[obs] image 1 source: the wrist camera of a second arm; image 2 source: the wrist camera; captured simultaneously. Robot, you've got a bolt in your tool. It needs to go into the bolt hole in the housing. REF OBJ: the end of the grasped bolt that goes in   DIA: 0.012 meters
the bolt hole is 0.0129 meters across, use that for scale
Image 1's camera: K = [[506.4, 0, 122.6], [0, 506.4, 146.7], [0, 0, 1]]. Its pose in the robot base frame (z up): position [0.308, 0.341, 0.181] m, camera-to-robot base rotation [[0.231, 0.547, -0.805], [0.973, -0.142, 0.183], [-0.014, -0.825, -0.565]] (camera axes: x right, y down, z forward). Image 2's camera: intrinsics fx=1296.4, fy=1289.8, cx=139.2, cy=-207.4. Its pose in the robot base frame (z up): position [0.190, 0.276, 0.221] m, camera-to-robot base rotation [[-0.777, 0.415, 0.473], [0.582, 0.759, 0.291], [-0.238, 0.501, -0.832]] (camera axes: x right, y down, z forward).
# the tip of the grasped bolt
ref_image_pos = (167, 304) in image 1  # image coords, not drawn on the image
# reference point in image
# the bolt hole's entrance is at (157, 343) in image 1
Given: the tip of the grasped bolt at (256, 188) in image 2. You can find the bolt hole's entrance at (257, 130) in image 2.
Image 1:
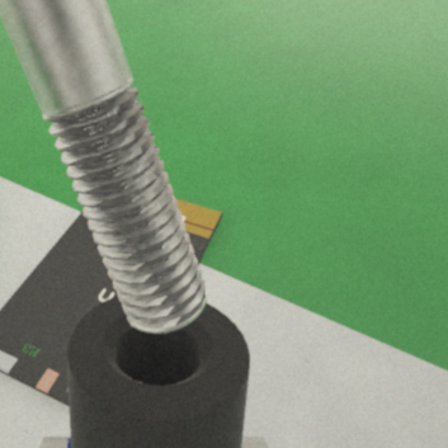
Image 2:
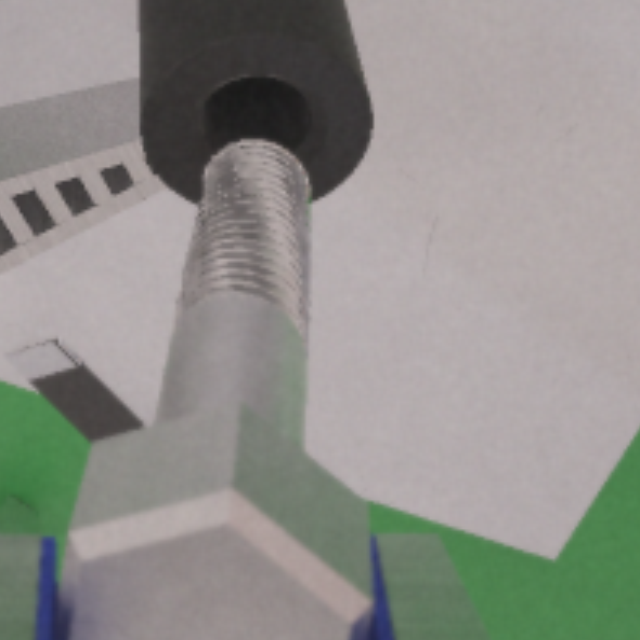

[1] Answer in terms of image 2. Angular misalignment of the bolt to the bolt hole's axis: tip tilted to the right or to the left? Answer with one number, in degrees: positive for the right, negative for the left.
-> +6
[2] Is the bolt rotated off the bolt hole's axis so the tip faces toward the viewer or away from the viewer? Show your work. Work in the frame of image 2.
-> If it were straight, the bolt would be seen about 43° from end-on
It's seen about 25° from end-on
Its back end leans 43 - 25 = 18° toward the viewer, so its tip points away from the viewer
Answer: away
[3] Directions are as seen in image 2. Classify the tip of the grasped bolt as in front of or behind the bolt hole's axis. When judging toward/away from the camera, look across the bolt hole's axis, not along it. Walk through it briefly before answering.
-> Image 2: tip at (256, 188), bolt hole at (257, 130)
Image 1: tip at (167, 304), bolt hole at (157, 343)
Let g be the gap along the axis, d the offset away from image 2's camera, and s the offset to the right in image 2
s ≈ -0.8 mm
In image 2 it looks 6.0 mm out along the axis: 0.65 g + 0.76 d = 6.0
In image 1 it looks 5.1 mm out along the axis: 0.76 g - 0.12 d + 0.64 s = 5.1
Solving: g = 7.6 mm, d = 1.4 mm
Answer: behind
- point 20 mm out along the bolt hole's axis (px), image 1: (160, 220)
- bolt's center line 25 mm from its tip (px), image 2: (242, 311)
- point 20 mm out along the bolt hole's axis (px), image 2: (274, 264)
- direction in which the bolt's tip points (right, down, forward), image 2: [0.14, -0.15, 0.98]
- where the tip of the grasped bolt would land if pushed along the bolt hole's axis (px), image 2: (250, 141)
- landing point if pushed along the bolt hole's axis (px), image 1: (166, 348)
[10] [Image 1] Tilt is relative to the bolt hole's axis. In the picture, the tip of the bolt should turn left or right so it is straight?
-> left
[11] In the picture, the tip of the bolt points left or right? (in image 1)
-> right
